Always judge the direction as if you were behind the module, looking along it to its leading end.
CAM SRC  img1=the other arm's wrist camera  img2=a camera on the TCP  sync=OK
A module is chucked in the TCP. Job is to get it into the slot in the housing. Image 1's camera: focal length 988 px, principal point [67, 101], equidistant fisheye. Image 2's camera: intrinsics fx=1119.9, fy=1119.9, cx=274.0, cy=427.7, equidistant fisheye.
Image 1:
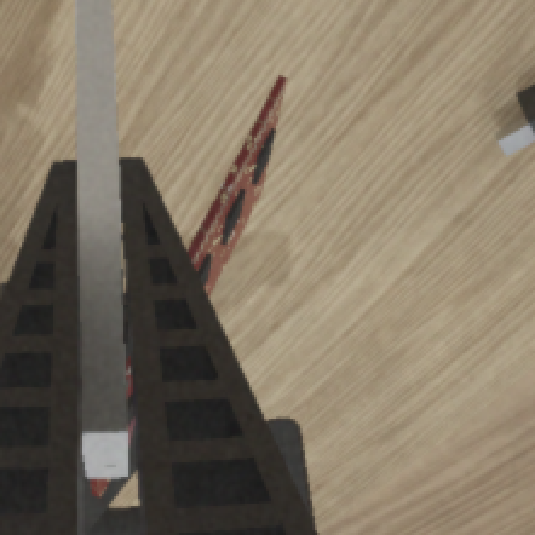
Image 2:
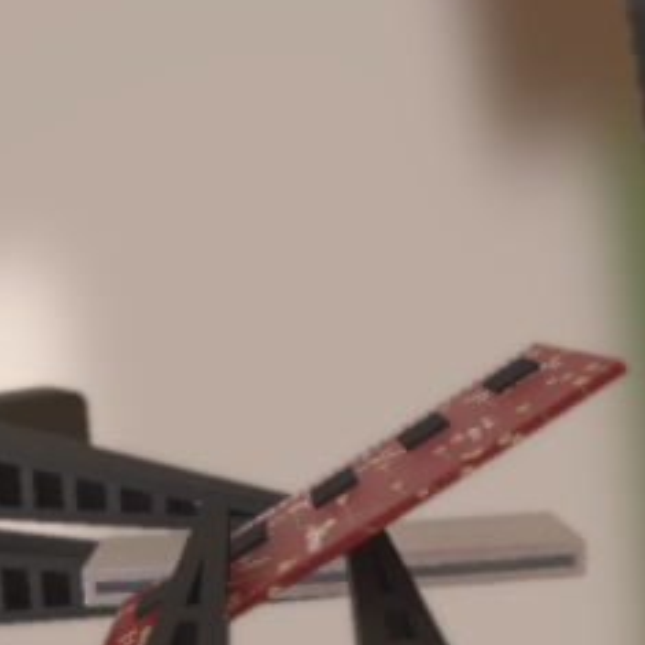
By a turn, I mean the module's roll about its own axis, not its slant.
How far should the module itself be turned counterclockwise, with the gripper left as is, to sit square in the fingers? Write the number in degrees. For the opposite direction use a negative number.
-29
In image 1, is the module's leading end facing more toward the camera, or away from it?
toward
